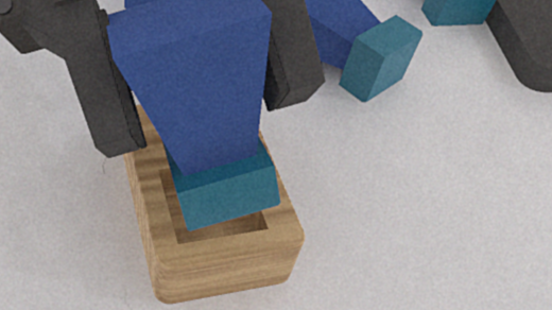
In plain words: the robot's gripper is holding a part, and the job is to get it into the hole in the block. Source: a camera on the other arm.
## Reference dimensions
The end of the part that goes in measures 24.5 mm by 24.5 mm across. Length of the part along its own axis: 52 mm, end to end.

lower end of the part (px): [223, 190]
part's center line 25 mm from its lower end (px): [205, 114]
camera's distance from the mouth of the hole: 17.8 cm
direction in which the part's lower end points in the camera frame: [0.23, 0.81, 0.55]
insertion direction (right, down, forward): [-0.05, 0.67, 0.74]
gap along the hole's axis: 13 mm
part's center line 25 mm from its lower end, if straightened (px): [236, 128]
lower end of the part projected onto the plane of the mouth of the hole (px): [217, 217]
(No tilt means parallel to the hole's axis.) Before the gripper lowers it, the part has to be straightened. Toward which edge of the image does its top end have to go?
Right
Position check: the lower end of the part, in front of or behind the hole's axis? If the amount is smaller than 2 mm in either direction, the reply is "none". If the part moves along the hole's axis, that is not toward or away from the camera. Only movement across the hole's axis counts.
in front
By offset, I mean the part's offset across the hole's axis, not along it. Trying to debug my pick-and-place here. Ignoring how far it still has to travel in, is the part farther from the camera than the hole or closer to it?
Closer
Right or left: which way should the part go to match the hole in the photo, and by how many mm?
Left, 3 mm
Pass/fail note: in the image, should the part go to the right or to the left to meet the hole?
To the left
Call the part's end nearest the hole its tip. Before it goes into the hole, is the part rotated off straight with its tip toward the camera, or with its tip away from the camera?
It's rotated with its tip toward the camera.
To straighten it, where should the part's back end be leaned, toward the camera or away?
It should be leaned toward the camera.
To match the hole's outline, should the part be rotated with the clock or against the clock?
against
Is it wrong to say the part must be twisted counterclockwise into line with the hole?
No
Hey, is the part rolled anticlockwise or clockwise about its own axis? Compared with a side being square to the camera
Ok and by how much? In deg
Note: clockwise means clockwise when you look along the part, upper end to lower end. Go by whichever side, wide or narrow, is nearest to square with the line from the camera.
anticlockwise, 5 deg
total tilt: 21 deg
